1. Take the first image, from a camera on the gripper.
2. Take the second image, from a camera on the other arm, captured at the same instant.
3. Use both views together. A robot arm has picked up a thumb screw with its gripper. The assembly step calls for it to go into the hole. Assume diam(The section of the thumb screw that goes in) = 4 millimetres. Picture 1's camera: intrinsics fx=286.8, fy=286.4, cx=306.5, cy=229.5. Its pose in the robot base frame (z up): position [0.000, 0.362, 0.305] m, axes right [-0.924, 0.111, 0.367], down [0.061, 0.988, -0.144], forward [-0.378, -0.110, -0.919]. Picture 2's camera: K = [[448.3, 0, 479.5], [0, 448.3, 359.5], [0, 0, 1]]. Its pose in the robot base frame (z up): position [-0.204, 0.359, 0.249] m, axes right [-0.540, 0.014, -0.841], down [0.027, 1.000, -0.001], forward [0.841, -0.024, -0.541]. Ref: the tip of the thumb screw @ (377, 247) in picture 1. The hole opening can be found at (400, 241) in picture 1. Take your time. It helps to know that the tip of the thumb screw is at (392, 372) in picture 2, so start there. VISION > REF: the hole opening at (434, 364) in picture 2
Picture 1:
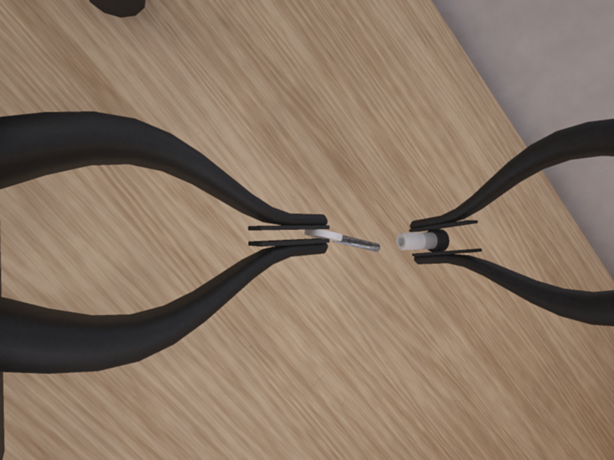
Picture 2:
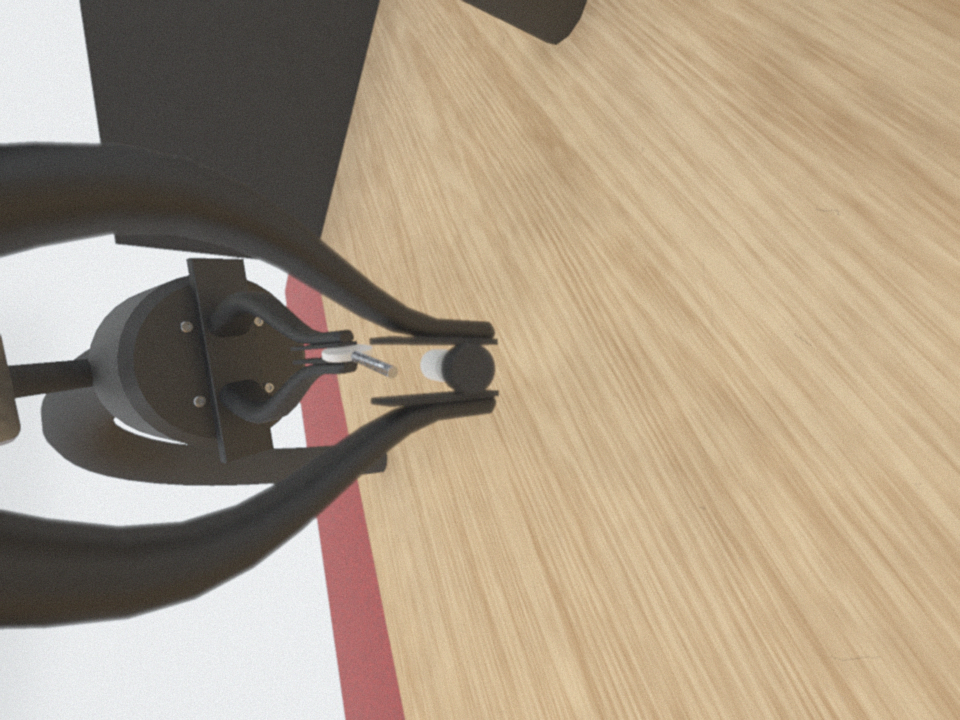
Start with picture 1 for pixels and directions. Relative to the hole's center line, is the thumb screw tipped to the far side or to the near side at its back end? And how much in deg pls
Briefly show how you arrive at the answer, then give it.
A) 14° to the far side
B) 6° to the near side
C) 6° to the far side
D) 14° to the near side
If it were straight, the thumb screw would be seen about 60° from end-on
It's seen about 46° from end-on
Its back end leans 60 - 46 = 14° to the near side, so its leading end points to the far side
Answer: D

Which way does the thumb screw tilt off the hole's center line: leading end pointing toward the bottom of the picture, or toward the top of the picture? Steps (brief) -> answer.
Leading end at (377, 247)
30 mm back along its center line: (322, 234)
If it were straight, that would be at (313, 249)
The difference has a component of 14.5 px toward the top of the picture
At about 2.47 px/mm, that's 14.5 / 2.47 = 5.9 mm
Its back end leans asin(5.9 / 30) = 11° that way, so its leading end points toward the bottom of the picture
Answer: Down

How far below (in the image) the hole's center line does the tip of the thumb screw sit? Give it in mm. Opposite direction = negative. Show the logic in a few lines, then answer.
Leading end at (377, 247), hole at (400, 241)
Gap along the axis ≈ 16.9 mm
Pushed straight in, it lands at (409, 246)
Its miss has a component of 5.4 px toward the bottom of the picture
Scale that way ≈ 2.11 px/mm
Offset = 5.4 / 2.11 = 2.6 mm
Answer: 2.6

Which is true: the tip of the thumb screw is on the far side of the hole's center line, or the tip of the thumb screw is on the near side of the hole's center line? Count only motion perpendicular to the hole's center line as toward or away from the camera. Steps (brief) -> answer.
Picture 1: leading end at (377, 247), hole at (400, 241)
Picture 2: leading end at (392, 372), hole at (434, 364)
Let g be the gap along the axis, d the offset away from picture 1's camera, and s the offset downward in picture 1
s ≈ 2.6 mm
In picture 1 it looks 10.0 mm out along the axis: 0.82 g + 0.57 d - 0.01 s = 10.0
In picture 2 it looks 12.1 mm out along the axis: 0.38 g - 0.91 d - 0.17 s = 12.1
Solving: g = 16.9 mm, d = -6.7 mm
Answer: Near side
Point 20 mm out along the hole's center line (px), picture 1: (363, 242)
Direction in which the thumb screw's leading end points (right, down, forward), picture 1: [0.85, 0.20, 0.49]
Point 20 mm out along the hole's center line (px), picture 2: (410, 361)
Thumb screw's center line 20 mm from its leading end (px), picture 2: (361, 358)
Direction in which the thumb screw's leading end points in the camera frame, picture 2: [0.66, 0.21, -0.72]
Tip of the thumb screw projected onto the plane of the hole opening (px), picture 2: (411, 376)

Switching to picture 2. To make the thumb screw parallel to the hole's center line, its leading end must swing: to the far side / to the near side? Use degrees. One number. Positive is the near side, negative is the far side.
16

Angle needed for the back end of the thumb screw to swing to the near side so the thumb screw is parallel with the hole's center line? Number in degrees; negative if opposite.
-16
